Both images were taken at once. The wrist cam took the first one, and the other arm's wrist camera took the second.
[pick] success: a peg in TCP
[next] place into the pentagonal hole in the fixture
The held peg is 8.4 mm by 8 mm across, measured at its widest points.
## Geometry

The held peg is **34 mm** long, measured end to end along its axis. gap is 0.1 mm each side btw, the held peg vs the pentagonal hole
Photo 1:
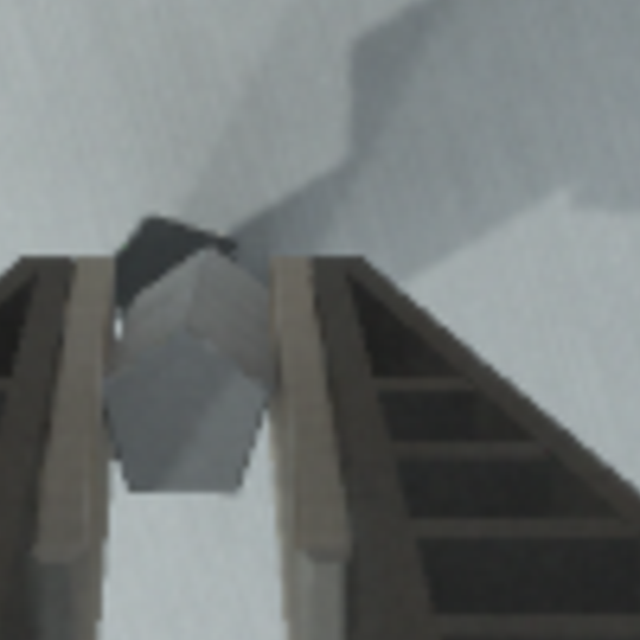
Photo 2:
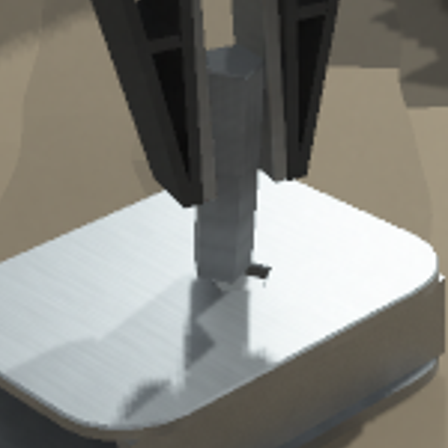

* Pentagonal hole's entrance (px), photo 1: (173, 284)
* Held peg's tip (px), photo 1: (208, 317)
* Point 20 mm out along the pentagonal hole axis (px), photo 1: (169, 400)
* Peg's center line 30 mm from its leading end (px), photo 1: (186, 404)
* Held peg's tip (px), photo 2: (220, 266)
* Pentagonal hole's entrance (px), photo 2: (239, 275)
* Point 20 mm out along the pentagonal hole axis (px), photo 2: (231, 146)
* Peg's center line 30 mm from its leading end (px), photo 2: (231, 83)
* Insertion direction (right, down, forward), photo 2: [0.02, 0.83, 0.56]
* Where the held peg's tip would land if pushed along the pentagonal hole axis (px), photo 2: (221, 274)
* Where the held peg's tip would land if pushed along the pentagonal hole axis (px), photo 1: (208, 311)
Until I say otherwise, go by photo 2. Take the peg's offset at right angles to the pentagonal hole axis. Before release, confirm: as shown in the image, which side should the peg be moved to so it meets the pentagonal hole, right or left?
Right
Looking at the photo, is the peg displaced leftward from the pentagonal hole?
Yes
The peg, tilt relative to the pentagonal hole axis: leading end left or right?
Left
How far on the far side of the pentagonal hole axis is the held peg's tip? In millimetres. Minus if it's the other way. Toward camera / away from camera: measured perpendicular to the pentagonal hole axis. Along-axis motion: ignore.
1
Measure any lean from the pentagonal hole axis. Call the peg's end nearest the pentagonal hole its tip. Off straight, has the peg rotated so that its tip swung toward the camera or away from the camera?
Away from the camera
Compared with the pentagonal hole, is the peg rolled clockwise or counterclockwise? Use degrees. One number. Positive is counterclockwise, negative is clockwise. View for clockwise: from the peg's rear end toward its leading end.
-16
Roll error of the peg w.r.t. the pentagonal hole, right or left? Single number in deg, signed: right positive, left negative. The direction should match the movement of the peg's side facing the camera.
-16
